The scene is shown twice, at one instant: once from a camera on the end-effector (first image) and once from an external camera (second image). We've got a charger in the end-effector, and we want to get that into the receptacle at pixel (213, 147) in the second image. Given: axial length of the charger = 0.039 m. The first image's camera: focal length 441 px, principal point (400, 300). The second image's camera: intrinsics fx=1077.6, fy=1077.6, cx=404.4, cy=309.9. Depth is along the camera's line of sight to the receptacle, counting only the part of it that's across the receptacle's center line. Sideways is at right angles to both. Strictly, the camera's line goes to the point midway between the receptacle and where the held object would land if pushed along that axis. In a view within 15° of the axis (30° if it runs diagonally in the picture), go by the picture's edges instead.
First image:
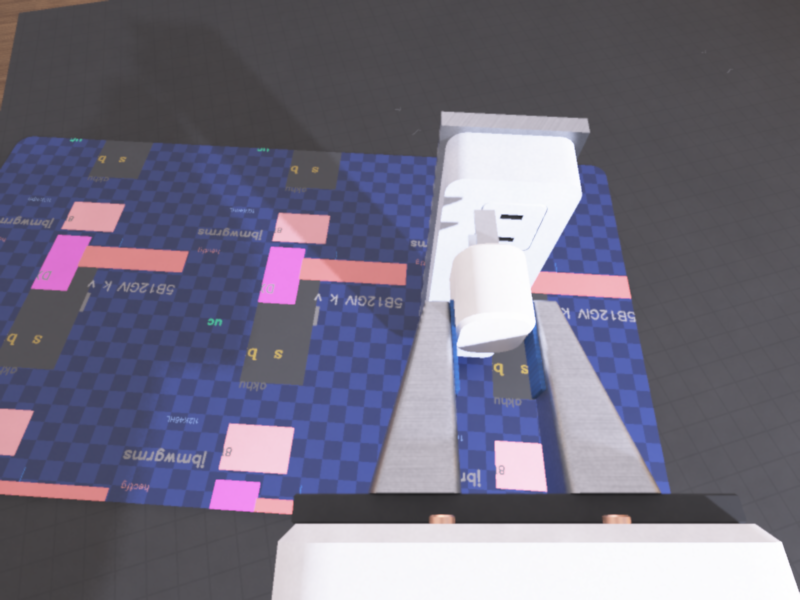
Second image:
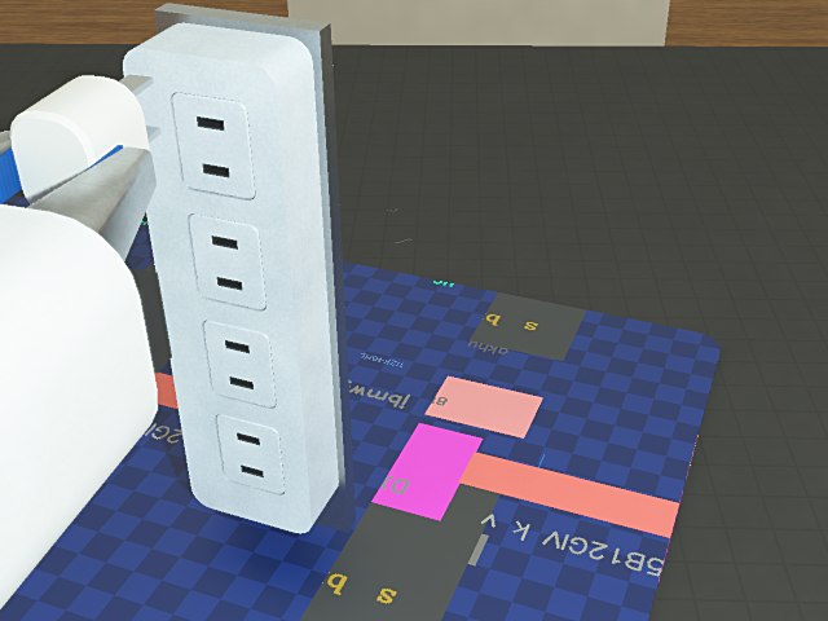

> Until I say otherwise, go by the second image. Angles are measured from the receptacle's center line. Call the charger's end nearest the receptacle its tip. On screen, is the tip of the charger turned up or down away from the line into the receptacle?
up
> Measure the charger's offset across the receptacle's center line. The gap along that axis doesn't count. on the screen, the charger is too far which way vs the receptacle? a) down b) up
b
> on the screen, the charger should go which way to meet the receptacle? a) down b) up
a
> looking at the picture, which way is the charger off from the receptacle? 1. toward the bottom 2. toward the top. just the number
2
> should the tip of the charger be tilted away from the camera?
no
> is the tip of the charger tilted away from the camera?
yes
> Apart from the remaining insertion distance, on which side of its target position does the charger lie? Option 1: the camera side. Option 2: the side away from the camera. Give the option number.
2
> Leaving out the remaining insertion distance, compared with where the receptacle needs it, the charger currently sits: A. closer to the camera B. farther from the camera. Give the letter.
B
